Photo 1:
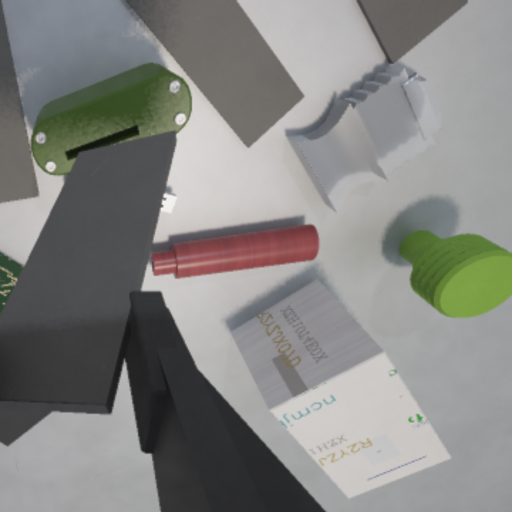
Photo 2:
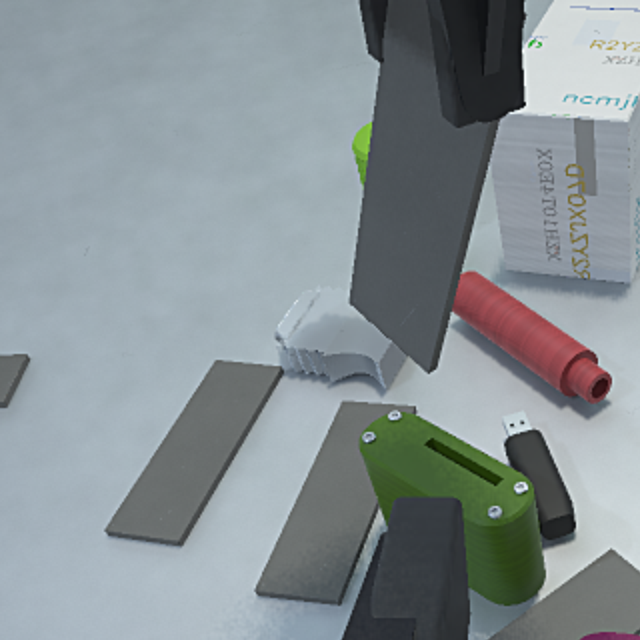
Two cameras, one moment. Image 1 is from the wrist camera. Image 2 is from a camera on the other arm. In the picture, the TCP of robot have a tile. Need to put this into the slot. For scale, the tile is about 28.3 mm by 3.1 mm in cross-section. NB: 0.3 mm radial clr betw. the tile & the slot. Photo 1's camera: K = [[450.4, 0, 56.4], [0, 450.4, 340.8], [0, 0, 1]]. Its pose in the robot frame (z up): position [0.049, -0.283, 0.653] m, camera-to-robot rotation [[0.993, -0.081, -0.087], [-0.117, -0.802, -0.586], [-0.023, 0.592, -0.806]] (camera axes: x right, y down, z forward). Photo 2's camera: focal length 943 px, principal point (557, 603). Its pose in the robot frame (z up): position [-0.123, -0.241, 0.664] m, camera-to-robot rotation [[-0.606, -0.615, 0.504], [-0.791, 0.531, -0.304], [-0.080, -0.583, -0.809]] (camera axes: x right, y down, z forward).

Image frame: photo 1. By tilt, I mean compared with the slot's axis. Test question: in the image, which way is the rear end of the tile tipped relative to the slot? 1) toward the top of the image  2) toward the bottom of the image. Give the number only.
2
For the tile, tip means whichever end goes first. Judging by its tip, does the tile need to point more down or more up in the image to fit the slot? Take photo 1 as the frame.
down
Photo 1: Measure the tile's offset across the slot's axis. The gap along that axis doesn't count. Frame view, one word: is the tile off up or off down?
up
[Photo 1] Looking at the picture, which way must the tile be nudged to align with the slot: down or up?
Down
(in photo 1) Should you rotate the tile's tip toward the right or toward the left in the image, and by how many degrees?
Toward the left, 15°
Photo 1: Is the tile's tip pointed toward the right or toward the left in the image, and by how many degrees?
Toward the right, 15°
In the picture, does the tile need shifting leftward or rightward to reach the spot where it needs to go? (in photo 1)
It needs shifting leftward.
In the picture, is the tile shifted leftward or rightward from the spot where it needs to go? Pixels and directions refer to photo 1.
It's shifted rightward.
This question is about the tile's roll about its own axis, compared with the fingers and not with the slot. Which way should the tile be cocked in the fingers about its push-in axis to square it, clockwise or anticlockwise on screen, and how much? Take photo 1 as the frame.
clockwise, 22°
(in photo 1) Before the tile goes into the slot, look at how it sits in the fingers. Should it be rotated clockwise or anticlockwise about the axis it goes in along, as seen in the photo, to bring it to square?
It should be rotated clockwise.
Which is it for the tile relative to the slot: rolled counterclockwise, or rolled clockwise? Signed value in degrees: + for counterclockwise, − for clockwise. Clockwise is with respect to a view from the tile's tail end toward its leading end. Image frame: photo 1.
-1
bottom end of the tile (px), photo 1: (126, 146)
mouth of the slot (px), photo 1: (101, 143)
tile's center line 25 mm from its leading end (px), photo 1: (107, 196)
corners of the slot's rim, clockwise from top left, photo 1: (64, 151), (137, 124), (139, 134), (67, 160)
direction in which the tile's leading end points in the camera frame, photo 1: [0.28, -0.76, 0.59]
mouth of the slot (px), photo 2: (463, 461)
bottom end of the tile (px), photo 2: (392, 336)
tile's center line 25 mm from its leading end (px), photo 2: (407, 257)
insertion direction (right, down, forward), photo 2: [0.08, 0.58, 0.81]
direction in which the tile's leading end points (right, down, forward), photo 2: [-0.28, 0.49, 0.83]
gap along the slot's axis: 47 mm
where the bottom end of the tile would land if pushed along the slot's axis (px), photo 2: (428, 467)
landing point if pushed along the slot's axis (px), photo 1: (113, 115)
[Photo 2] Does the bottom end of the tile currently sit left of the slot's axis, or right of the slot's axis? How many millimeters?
10 mm left
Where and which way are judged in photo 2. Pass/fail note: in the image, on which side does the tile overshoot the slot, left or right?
Left
